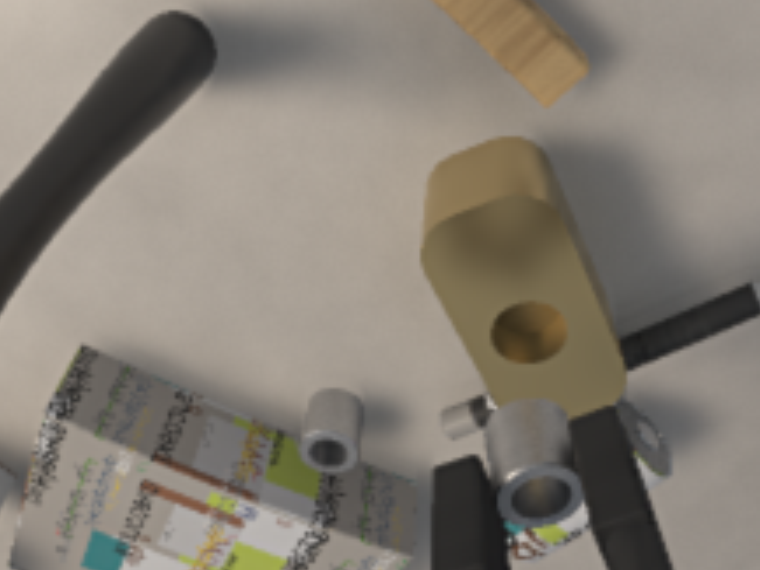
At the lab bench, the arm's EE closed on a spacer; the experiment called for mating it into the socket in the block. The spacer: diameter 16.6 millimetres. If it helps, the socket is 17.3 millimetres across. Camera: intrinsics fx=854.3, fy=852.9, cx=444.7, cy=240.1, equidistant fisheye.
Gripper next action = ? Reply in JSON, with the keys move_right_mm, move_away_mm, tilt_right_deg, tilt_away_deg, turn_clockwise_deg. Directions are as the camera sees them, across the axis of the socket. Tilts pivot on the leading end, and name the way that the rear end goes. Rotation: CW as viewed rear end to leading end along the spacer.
{"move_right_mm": 2.4, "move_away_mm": 1.0, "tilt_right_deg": -4, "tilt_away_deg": 1, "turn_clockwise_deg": 0}
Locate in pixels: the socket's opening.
(529, 333)
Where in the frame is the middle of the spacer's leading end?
(527, 431)
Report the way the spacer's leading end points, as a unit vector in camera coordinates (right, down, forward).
[-0.06, -0.48, 0.87]
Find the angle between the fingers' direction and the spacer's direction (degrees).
9
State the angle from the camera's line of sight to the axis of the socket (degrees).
37
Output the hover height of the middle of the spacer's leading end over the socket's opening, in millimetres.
32.4
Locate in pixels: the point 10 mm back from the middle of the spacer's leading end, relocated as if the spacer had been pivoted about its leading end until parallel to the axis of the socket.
(530, 468)
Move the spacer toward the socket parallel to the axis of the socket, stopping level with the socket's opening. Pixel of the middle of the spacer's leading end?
(517, 331)
